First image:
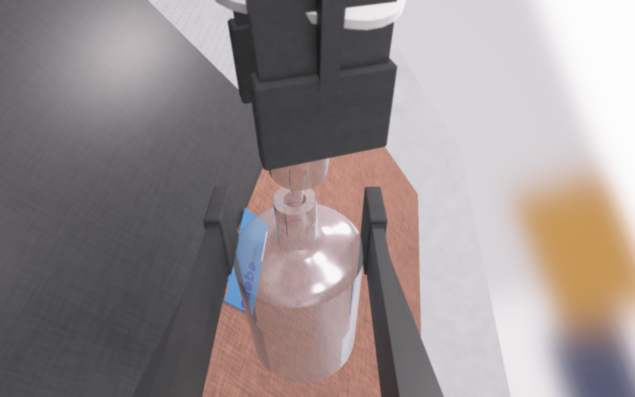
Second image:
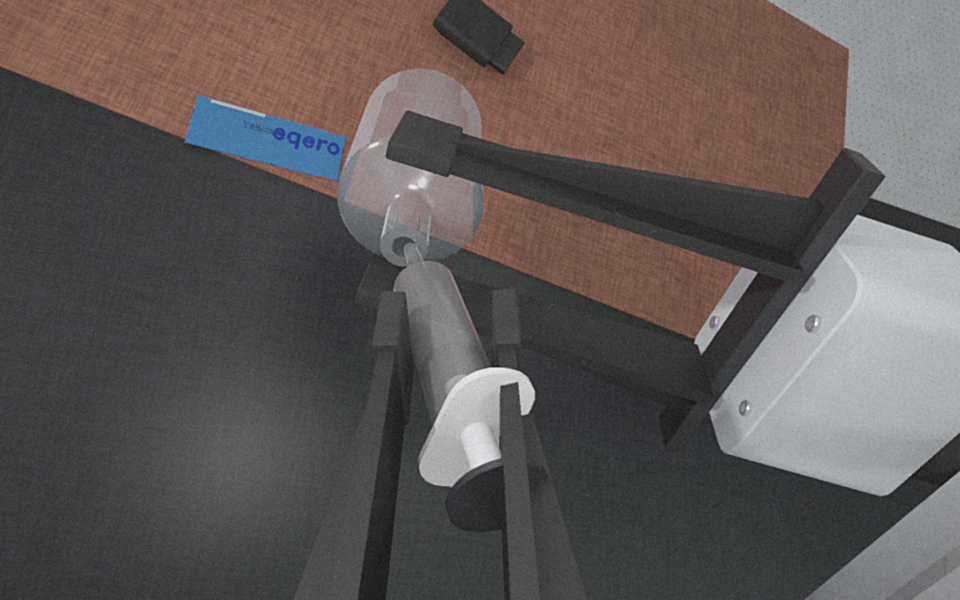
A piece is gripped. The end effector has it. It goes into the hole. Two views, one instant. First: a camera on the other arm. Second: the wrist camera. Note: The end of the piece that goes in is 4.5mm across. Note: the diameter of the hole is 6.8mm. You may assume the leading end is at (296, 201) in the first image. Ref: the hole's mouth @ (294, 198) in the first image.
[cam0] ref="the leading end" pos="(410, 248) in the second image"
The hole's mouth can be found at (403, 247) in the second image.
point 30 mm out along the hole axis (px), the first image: (288, 112)
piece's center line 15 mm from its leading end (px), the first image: (297, 172)
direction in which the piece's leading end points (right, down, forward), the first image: [-0.07, 0.51, 0.86]
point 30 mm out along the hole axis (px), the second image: (392, 316)
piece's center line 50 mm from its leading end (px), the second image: (454, 371)
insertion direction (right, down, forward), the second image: [-0.01, -0.61, 0.79]
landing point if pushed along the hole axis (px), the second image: (410, 247)
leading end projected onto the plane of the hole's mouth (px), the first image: (296, 203)
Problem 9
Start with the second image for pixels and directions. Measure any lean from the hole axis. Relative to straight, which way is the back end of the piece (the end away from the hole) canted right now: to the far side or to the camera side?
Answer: Camera side
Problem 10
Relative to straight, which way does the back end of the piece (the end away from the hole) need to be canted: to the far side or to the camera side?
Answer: Far side
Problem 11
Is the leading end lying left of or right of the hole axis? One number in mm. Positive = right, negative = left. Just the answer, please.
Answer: 2
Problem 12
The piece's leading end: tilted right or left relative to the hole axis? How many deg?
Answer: left, 14.8°
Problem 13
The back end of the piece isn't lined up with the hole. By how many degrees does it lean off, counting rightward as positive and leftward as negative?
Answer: +14.8°
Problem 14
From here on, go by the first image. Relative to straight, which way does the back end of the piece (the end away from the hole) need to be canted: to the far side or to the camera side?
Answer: Far side
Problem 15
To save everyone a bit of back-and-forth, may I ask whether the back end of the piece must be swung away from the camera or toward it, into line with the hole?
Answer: Away
